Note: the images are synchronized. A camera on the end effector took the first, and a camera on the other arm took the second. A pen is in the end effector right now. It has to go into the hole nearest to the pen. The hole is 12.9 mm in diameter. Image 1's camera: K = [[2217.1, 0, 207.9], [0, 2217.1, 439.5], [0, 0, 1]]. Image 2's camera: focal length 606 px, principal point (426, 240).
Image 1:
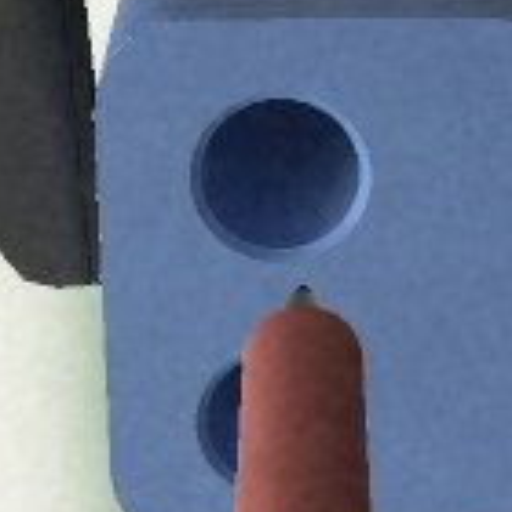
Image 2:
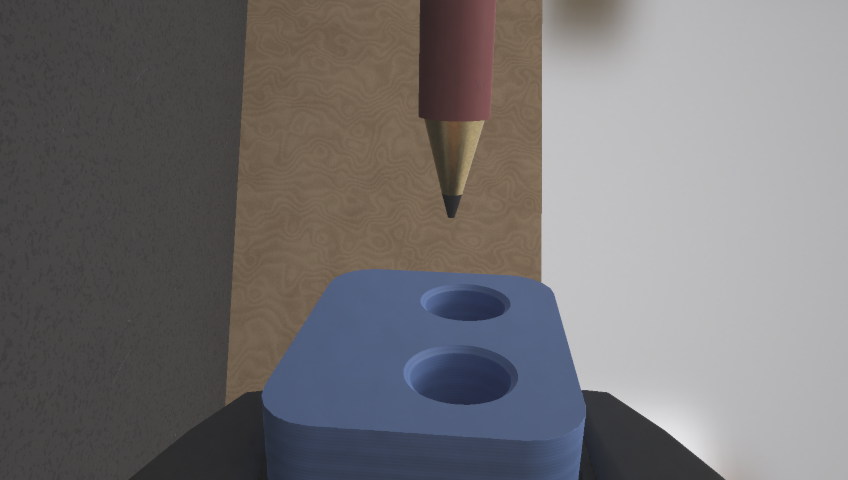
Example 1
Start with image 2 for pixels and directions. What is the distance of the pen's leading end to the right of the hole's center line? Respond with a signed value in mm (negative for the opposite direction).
-1.8
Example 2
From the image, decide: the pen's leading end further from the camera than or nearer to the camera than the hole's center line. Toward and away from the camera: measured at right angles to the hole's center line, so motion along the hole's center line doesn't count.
Further
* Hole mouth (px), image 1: (280, 178)
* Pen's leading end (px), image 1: (302, 289)
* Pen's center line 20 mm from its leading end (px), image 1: (302, 415)
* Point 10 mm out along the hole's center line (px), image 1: (279, 226)
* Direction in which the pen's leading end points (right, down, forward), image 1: [0.04, -0.47, 0.88]
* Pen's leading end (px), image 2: (451, 217)
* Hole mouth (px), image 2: (460, 372)
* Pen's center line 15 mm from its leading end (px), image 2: (455, 86)
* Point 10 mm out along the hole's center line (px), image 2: (463, 300)
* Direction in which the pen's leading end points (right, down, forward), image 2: [-0.02, 0.95, 0.31]
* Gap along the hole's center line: 20.2 mm
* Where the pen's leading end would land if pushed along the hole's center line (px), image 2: (446, 368)
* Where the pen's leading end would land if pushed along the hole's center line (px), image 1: (302, 187)
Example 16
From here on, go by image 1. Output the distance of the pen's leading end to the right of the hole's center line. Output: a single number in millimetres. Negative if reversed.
+1.8
